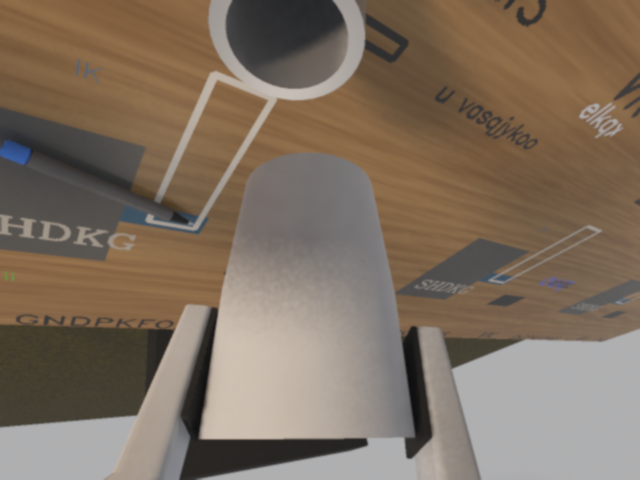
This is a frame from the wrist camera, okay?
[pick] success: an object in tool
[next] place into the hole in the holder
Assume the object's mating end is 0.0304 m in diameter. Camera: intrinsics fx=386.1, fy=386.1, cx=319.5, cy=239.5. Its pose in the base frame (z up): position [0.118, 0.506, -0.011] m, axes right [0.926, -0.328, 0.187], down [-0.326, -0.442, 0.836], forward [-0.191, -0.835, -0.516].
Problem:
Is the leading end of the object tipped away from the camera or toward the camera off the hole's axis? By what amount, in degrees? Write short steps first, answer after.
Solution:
If it were straight, the object would be seen about 57° from end-on
It's seen about 56° from end-on
Its rear end leans 57 - 56 = 1° toward the camera, so its leading end points away from the camera
So: Away, 1 degree
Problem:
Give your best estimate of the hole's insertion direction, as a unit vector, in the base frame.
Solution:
[0.27, 0.00, -0.96]
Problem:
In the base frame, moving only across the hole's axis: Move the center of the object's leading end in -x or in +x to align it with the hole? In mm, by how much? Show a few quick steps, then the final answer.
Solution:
Move right ≈ -9.6 mm, along [0.85, -0.47, 0.24]
Move away from the camera ≈ 0.4 mm, along [-0.45, -0.88, -0.13]
x: -9.6 × 0.85 + 0.4 × -0.45 = -8.3 mm
So: -x, 8.3 mm
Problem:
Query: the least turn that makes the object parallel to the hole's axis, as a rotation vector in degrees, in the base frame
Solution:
[-1, -5, 0]
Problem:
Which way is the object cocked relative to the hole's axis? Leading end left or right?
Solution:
Left
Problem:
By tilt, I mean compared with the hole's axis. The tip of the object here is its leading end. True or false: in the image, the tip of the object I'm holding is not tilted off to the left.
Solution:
False
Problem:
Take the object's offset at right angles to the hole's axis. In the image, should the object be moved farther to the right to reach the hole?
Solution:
No
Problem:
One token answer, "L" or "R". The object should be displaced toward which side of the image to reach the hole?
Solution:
L
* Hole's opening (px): [287, 40]
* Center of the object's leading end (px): [309, 193]
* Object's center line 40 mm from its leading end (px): [307, 404]
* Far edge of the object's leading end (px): [302, 223]
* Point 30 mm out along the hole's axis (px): [272, 130]
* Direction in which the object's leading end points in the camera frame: [-0.01, -0.89, 0.45]
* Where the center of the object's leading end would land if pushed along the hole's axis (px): [324, 46]
